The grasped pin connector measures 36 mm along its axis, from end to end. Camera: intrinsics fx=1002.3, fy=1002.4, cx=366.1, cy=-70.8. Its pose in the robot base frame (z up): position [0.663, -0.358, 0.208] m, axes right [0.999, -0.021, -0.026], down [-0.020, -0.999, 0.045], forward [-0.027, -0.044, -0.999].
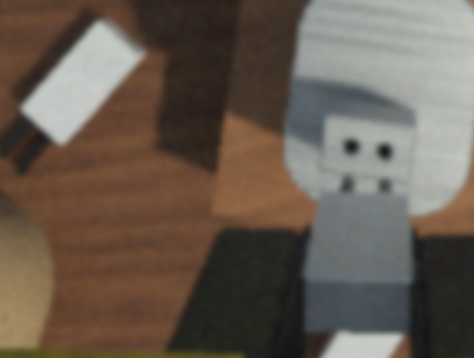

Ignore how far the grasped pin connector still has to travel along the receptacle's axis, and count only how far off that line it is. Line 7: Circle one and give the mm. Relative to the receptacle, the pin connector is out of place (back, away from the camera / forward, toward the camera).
Back, away from the camera, 1.2 mm
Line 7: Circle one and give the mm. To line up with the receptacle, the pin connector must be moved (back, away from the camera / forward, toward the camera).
Forward, toward the camera, 1.2 mm
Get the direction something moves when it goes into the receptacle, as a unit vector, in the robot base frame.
[0.00, 0.00, -1.00]
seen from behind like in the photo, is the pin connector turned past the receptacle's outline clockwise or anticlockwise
anticlockwise
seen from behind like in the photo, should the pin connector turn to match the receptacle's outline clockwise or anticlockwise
clockwise
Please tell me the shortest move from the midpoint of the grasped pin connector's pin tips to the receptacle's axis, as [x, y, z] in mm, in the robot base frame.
[-0.2, 1.2, 0.0]
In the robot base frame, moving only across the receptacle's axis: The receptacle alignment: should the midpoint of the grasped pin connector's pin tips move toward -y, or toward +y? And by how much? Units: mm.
+y, 1.2 mm
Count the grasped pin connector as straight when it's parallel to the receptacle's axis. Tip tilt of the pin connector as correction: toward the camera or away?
As correction, the tip should be tilted 3° away from the camera.
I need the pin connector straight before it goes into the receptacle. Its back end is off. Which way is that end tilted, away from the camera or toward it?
Away from the camera.
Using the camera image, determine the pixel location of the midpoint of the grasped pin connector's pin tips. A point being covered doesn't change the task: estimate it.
(366,183)
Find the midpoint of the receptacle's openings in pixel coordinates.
(367,149)
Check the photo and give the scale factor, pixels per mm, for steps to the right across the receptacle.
6.6
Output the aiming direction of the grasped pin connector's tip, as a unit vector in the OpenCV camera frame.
[0.03, -0.10, 0.99]
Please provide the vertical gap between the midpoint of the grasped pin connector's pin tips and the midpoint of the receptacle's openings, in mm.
12.9 mm
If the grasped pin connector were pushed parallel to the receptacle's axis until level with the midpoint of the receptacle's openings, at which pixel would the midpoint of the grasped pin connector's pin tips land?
(369,157)
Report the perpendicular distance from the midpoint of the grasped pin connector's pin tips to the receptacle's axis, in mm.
1.2 mm
